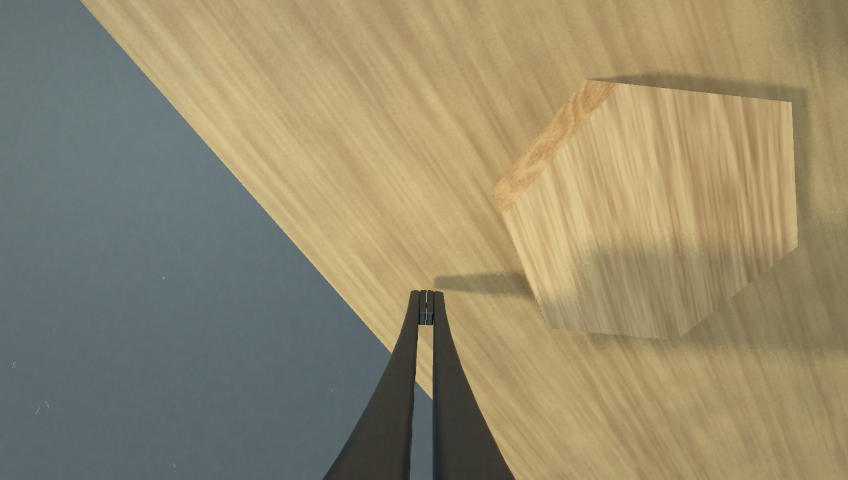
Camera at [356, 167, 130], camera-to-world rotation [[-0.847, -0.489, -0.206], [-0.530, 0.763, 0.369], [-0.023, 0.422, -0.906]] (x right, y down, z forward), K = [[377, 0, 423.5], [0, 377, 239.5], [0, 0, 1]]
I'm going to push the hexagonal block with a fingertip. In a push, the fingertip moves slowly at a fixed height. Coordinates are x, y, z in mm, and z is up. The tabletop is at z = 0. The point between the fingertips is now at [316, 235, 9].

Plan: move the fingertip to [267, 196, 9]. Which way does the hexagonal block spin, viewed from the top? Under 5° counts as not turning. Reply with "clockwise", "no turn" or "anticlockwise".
anticlockwise

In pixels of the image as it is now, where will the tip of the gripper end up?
[595, 281]

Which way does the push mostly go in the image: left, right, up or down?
right

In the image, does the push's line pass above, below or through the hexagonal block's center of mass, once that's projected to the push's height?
Below it
